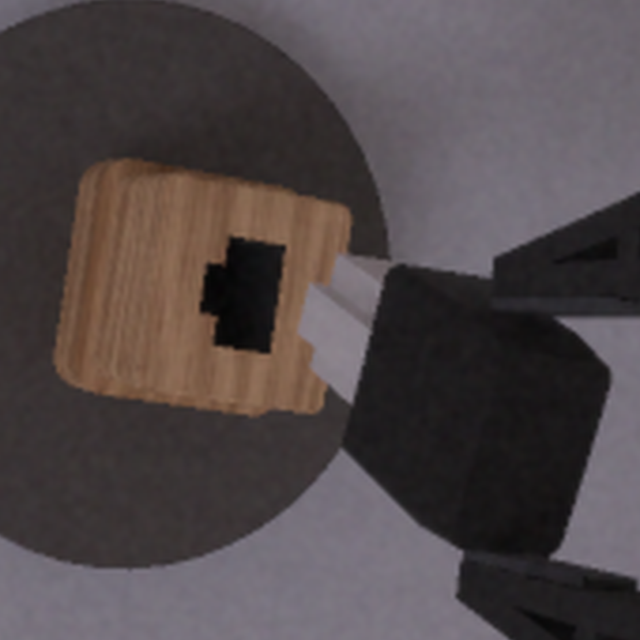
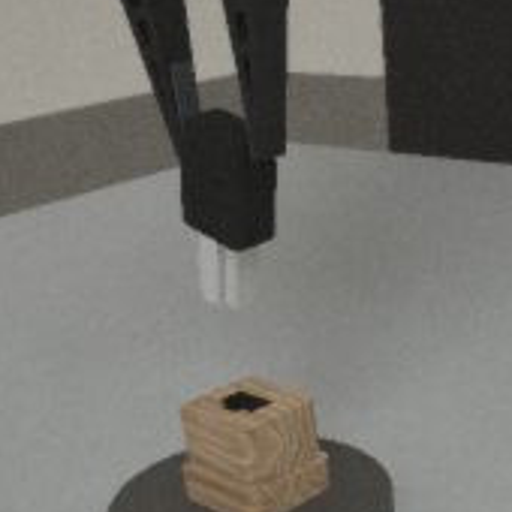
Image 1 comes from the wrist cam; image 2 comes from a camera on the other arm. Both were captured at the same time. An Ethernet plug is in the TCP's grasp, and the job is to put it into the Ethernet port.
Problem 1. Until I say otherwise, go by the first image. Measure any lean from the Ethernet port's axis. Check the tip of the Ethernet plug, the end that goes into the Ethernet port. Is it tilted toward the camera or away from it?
Away from it

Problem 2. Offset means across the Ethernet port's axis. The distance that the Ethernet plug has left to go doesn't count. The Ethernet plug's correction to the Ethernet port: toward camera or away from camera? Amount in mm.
Away from camera, 1 mm.

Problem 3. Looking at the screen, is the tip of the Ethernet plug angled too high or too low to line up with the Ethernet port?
Too high

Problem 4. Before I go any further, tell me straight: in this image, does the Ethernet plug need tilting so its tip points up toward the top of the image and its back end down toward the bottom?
No

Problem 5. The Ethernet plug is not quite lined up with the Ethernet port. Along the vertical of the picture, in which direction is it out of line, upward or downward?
Downward

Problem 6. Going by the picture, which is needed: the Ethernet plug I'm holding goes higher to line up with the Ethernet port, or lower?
higher

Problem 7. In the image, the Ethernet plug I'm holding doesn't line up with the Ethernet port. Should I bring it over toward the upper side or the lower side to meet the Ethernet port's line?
upper
